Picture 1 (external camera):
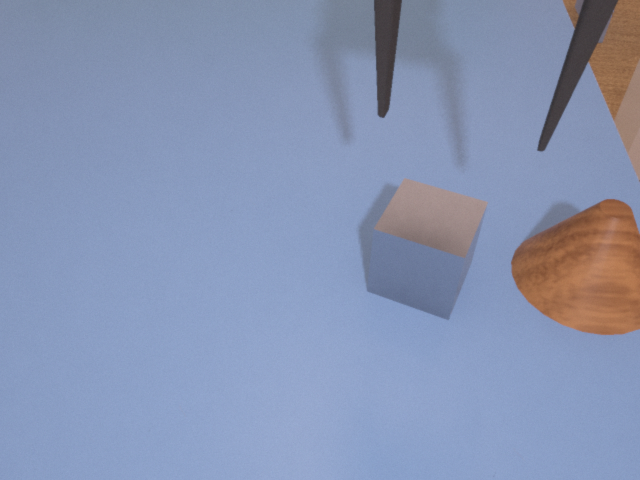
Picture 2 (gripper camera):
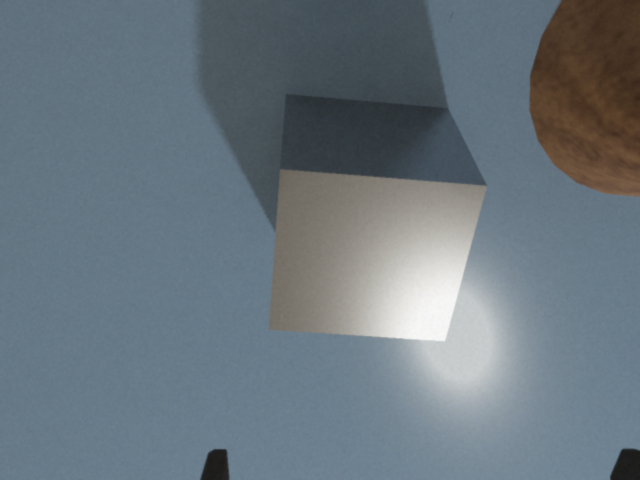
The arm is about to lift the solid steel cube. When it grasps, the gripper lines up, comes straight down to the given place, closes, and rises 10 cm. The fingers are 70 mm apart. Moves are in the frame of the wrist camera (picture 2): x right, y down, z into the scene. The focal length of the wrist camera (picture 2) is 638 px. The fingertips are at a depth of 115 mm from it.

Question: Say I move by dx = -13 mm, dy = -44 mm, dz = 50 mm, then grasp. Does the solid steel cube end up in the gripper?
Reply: Yes.
